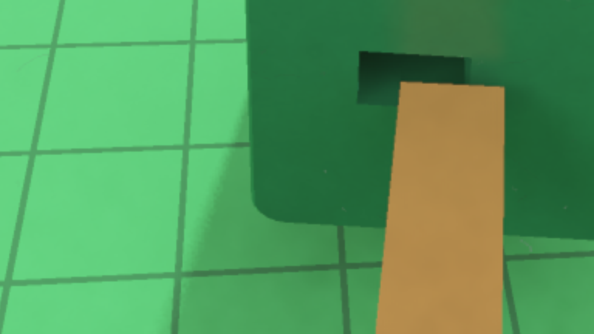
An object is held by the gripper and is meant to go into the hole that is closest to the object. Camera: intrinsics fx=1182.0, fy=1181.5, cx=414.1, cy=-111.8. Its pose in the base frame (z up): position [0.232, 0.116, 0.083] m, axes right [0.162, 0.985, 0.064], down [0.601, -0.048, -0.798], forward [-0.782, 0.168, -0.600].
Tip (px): (452, 107)
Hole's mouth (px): (413, 81)
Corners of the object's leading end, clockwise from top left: (401, 82), (504, 87), (501, 131), (401, 126)
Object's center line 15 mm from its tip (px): (444, 234)
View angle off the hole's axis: 46°
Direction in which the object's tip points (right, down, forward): [0.07, -0.62, 0.78]
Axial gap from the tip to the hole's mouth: 2 mm
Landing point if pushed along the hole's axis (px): (451, 94)
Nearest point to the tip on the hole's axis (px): (412, 93)
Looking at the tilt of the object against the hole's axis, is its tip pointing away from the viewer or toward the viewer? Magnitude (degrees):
2° toward
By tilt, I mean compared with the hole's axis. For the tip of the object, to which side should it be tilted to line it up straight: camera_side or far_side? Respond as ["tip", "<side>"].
["tip", "far_side"]
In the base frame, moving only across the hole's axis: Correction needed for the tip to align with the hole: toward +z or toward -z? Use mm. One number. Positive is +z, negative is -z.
2
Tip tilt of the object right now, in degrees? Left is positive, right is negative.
-3°
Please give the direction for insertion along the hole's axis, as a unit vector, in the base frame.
[-0.98, 0.18, 0.00]
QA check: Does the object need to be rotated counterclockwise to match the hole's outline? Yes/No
No
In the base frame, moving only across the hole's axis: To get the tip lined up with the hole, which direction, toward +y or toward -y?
-y
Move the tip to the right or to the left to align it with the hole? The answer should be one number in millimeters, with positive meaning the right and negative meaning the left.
-4
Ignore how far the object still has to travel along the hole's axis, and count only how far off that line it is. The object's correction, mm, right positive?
-4 mm
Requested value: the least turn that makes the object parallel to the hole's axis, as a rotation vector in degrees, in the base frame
[0, -2, 2]
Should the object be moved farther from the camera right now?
No
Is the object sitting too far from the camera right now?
Yes
